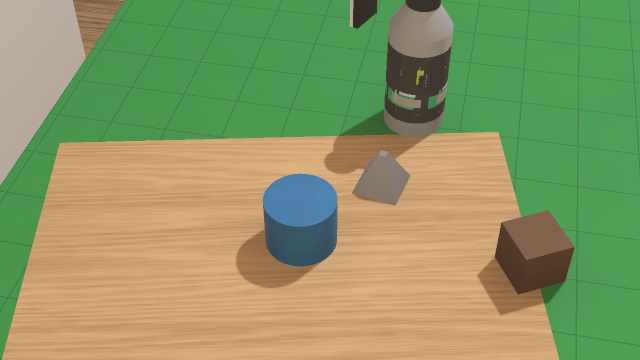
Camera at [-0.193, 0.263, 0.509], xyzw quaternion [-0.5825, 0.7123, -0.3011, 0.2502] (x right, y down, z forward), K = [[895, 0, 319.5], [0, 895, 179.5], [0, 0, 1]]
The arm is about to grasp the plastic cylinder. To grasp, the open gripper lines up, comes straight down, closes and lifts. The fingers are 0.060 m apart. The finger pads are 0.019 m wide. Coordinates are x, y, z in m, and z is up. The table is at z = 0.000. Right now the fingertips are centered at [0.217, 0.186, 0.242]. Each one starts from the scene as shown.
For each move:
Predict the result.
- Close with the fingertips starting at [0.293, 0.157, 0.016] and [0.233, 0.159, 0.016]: It slips out as the fingers close.
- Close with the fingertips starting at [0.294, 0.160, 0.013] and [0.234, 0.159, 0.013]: It slips out as the fingers close.
